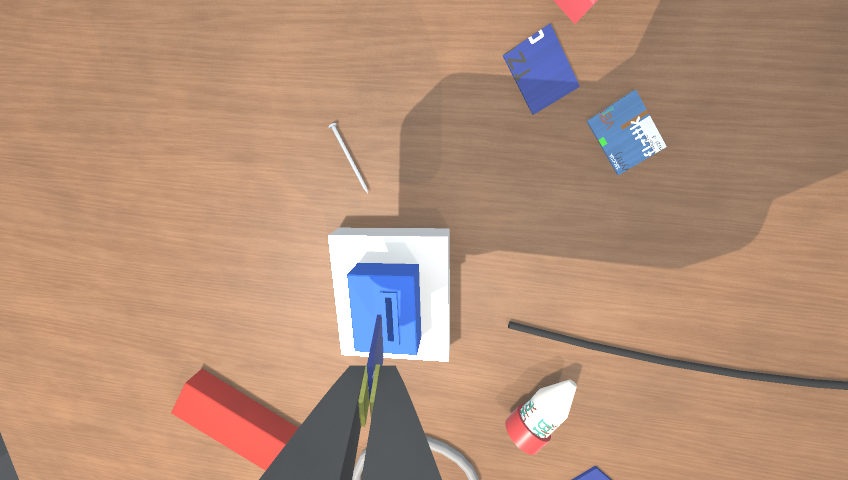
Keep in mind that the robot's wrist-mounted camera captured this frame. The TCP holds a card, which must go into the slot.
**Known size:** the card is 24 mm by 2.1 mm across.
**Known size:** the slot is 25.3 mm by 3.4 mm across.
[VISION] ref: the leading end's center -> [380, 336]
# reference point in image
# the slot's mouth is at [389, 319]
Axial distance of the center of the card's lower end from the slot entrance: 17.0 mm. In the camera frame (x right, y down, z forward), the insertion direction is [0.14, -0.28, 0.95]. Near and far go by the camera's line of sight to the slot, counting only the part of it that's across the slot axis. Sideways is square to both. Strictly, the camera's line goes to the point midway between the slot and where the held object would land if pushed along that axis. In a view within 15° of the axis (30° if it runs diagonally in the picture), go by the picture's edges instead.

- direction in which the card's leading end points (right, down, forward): [-0.01, -0.37, 0.93]
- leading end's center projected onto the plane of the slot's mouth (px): [388, 317]
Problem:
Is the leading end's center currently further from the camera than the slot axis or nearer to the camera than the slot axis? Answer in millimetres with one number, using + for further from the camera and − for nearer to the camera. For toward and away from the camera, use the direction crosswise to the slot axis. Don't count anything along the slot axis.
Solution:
-1.1
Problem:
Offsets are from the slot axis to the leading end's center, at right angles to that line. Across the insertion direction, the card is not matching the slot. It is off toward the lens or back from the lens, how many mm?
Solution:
Toward the lens, 1.1 mm.
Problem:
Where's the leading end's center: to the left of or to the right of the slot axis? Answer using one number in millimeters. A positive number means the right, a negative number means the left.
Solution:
-0.8
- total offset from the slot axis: 1.4 mm
